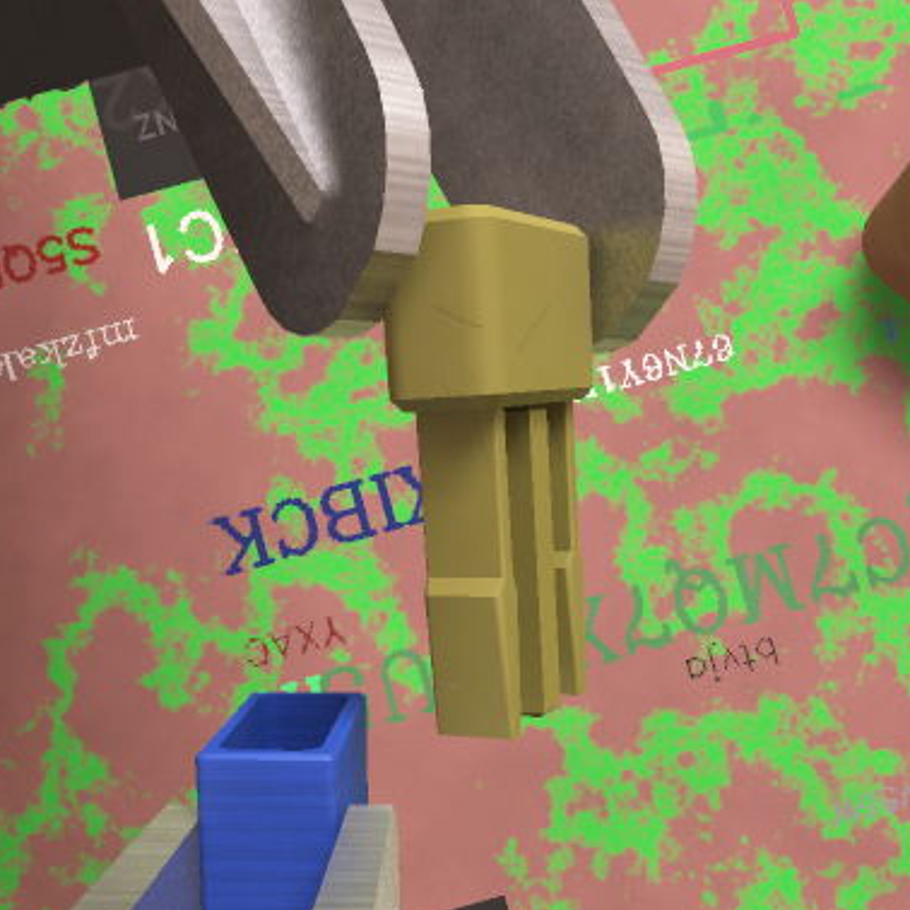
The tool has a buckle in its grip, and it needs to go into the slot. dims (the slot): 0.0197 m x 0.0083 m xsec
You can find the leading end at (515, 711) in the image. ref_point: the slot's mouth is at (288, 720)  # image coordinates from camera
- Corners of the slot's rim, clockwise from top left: (262, 694), (350, 694), (319, 750), (214, 749)
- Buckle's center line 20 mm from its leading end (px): (502, 474)
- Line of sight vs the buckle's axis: 76°

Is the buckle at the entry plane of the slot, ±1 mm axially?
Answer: Yes
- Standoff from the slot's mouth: 1 mm
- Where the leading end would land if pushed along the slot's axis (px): (515, 722)
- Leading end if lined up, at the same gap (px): (288, 708)

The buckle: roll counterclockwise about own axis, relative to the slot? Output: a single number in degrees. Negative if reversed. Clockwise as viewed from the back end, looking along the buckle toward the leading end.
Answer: -24

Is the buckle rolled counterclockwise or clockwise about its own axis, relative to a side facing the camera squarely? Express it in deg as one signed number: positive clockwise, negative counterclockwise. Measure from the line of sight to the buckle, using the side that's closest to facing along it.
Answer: 24

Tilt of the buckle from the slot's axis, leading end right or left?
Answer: Right

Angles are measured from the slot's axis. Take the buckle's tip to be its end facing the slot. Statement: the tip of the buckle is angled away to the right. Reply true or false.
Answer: true

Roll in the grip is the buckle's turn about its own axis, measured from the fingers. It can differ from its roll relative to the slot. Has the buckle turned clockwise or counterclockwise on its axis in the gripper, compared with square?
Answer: Counterclockwise

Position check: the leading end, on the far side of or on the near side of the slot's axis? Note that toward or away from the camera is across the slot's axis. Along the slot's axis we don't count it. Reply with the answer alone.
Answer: Near side
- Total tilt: 4°
